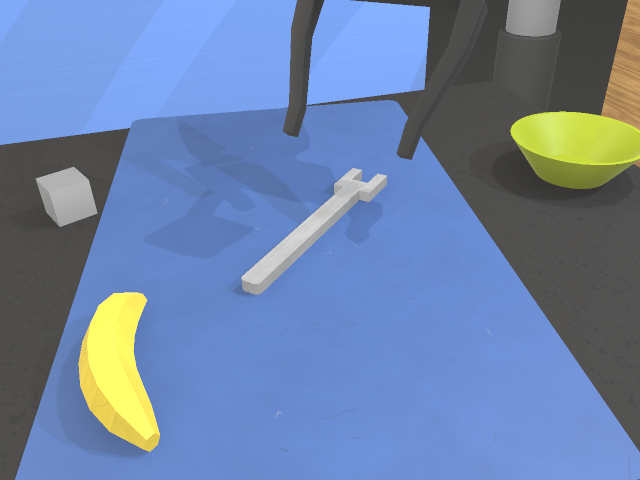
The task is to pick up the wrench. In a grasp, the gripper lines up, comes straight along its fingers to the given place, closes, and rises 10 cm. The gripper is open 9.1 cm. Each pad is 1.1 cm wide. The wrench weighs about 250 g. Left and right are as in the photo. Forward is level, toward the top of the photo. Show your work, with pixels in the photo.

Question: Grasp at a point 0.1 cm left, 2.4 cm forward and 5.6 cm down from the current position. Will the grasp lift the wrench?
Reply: Open fingertips: [298, 181] and [391, 203]
Their height above the table: 0.8 cm
Way in: clear.
The fingers overlap it by 0.6 cm from their tips.
Width at the pads: 3.3 cm
Once gripped, the pads press on it head-on.
Weight: about 250 g
Center of mass: [323, 219]
The pads can hold that.
Answer: Yes.
